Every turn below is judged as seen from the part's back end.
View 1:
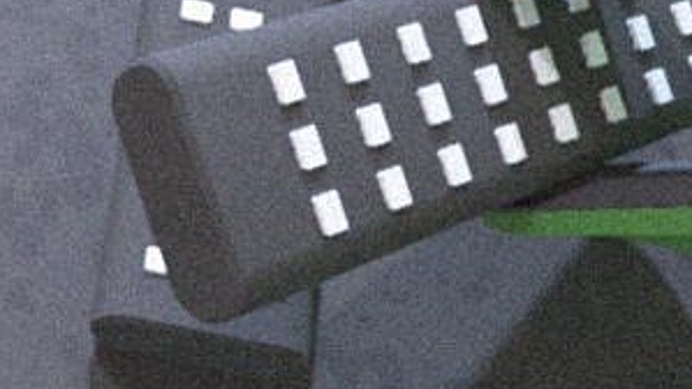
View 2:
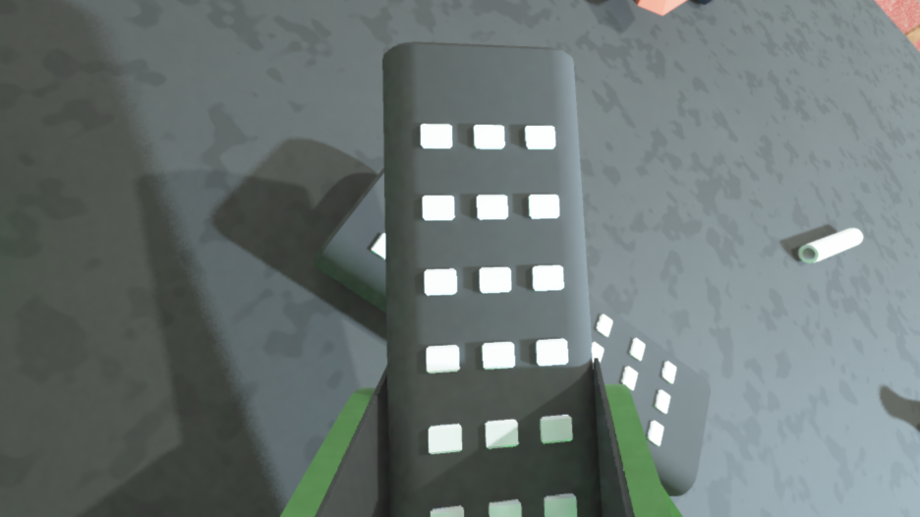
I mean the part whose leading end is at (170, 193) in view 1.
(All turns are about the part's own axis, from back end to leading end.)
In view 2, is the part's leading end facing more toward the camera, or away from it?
Away
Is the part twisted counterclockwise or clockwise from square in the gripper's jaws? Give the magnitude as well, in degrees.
15 degrees clockwise
